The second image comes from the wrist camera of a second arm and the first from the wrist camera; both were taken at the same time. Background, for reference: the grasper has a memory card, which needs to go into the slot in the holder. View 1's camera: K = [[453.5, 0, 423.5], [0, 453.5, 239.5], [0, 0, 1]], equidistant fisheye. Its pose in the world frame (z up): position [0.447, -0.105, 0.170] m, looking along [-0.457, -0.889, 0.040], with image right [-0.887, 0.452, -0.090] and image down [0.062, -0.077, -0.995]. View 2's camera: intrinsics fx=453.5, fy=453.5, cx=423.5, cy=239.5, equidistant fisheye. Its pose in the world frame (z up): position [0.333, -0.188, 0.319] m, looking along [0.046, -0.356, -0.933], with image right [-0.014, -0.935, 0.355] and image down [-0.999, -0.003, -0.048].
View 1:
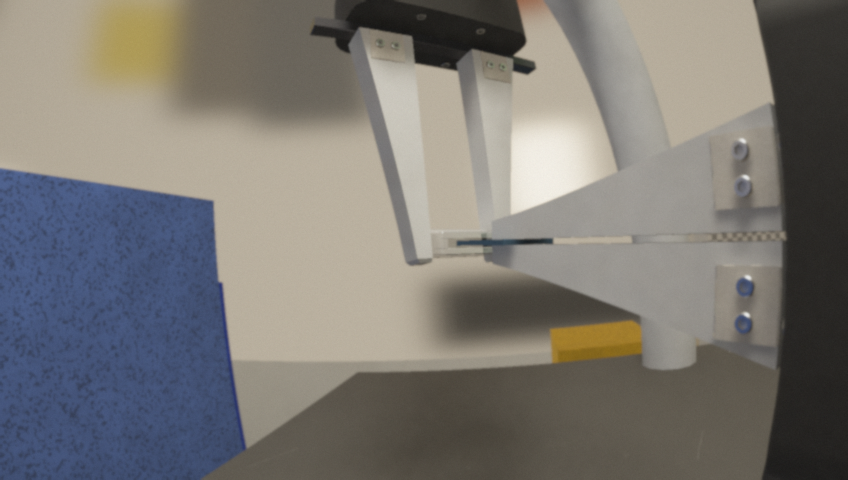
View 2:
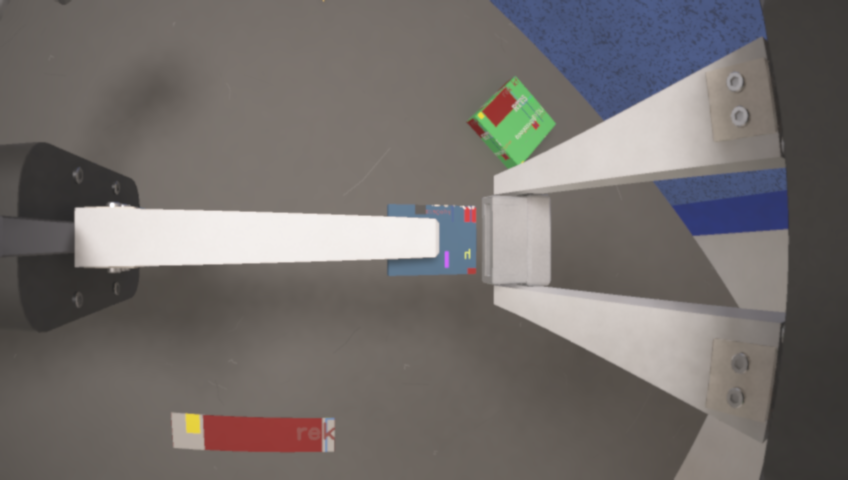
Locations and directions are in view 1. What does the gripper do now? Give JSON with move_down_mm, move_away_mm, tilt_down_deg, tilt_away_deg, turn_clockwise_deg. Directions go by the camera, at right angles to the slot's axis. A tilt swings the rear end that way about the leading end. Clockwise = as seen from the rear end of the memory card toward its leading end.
{"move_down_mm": 0.0, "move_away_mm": 0.0, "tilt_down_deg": 0, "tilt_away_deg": 0, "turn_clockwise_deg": 0}
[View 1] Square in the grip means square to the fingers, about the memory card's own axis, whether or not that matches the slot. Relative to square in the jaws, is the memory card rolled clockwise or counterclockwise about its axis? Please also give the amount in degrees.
0°
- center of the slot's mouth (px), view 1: [474, 242]
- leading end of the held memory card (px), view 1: [480, 242]
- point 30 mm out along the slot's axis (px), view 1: [518, 241]
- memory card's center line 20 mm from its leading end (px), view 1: [509, 242]
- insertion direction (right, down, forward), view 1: [-0.46, 0.02, 0.89]
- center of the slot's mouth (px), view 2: [487, 239]
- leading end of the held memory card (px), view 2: [475, 239]
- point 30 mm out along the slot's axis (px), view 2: [407, 239]
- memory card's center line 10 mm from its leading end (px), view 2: [449, 239]
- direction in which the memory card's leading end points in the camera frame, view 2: [0.95, 0.00, 0.30]
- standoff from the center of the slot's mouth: 0.005 m
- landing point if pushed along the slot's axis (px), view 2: [487, 239]
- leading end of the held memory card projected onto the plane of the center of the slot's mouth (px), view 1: [474, 242]
